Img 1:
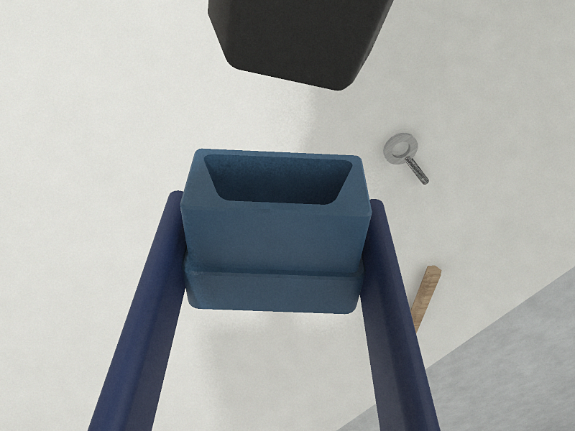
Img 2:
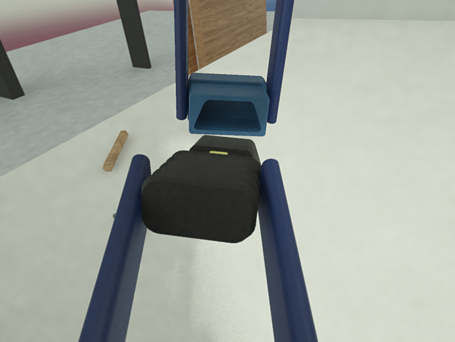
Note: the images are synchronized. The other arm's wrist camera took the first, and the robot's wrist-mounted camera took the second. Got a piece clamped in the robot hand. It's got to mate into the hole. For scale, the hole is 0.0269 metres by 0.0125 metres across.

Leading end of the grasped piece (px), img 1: [289, 56]
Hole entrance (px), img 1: [277, 178]
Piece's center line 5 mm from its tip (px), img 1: [297, 26]
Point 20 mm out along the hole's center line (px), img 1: [282, 67]
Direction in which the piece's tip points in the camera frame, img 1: [-0.23, 0.55, 0.80]
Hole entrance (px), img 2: [228, 116]
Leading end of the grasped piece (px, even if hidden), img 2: [226, 153]
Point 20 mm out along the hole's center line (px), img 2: [231, 137]
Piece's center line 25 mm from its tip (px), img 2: [215, 175]
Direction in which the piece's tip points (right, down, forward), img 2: [0.13, -0.30, 0.94]
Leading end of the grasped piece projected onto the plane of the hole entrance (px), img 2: [225, 132]
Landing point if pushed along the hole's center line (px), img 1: [284, 155]
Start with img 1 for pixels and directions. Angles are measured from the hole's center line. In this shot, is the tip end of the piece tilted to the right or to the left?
It's tilted to the left.
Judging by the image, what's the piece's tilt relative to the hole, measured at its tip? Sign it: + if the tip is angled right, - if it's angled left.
-11°
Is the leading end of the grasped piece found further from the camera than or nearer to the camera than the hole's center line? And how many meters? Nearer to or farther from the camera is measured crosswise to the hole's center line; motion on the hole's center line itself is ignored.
Further, 0.0068 m
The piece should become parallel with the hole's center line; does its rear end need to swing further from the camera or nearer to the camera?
Further
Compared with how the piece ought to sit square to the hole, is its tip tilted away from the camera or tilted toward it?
Away from the camera
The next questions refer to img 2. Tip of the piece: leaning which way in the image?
Right
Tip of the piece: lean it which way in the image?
Left
